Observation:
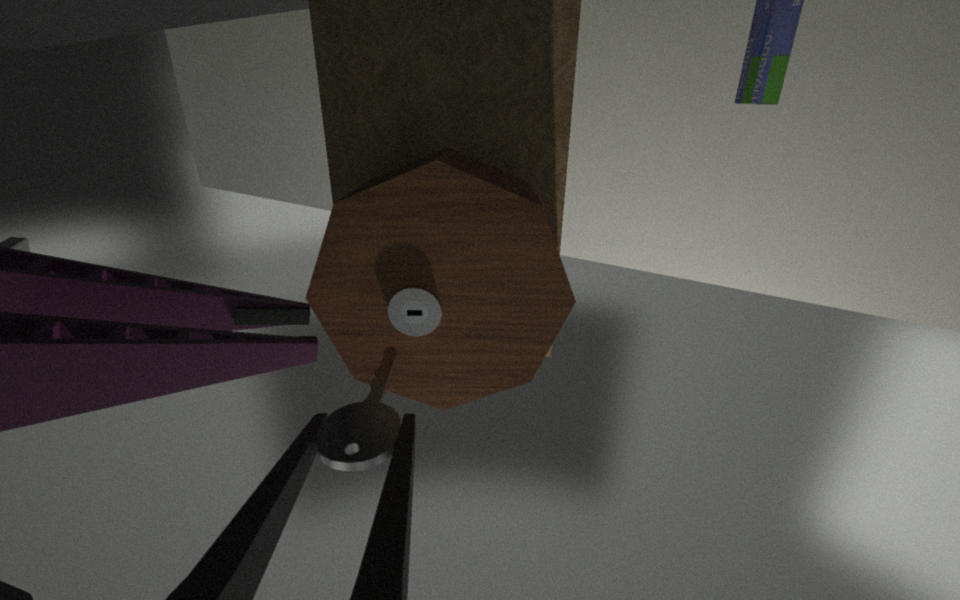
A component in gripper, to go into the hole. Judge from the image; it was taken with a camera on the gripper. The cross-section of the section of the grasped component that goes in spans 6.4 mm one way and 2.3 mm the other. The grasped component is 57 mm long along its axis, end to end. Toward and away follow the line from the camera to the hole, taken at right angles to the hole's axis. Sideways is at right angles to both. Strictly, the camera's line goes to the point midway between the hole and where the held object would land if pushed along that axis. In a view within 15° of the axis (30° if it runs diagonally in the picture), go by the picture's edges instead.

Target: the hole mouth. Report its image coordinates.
[414, 312]
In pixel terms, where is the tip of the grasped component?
[391, 348]
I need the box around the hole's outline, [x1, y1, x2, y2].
[406, 309, 422, 315]
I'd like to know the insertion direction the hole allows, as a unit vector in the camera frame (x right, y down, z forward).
[0.01, -0.39, 0.92]
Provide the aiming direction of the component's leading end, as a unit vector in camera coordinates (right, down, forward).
[0.04, -0.46, 0.89]
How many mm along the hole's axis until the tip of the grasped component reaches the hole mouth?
32.5 mm
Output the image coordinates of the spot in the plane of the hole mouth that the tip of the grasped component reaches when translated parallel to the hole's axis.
[404, 312]
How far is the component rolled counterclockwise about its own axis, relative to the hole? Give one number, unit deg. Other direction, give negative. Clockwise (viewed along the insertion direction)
0
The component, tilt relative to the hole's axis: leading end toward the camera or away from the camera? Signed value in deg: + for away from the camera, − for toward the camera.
-5
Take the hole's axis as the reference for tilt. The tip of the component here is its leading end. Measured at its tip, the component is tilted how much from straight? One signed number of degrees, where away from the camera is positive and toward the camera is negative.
-5°
